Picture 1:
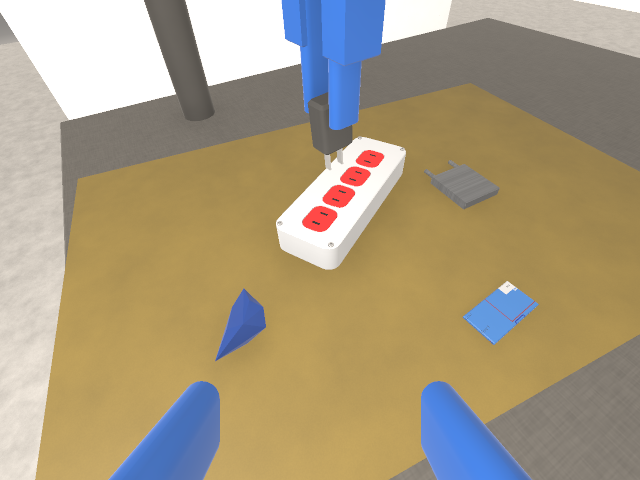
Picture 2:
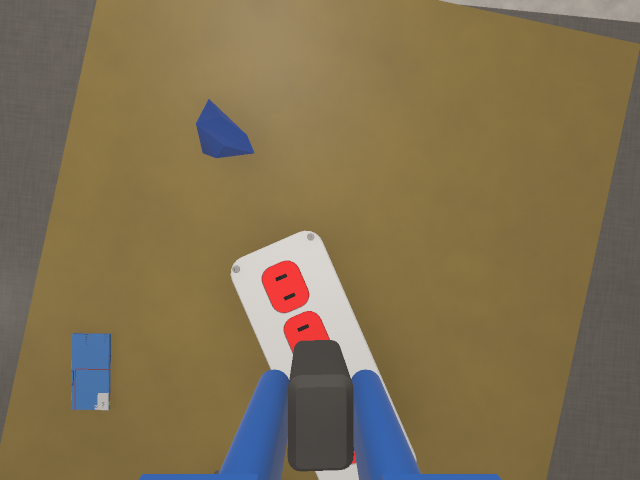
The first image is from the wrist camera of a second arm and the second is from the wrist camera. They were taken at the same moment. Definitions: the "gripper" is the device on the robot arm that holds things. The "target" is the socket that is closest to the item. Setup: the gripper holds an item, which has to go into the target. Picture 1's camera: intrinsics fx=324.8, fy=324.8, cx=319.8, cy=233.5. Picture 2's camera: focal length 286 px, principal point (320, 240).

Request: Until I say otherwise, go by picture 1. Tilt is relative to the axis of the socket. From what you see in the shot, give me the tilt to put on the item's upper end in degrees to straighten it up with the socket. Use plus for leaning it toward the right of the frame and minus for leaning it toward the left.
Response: 3.5°
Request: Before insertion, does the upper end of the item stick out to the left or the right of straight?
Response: left
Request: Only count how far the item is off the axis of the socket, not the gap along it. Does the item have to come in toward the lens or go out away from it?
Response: in
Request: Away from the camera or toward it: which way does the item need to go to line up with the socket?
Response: toward
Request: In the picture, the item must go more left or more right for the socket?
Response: More right
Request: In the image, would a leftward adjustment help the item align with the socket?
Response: No
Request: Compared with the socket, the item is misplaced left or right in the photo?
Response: Left
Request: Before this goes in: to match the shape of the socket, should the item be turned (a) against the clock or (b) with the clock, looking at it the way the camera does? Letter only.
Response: a
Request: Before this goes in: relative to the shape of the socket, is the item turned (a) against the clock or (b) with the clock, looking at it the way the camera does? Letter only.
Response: b
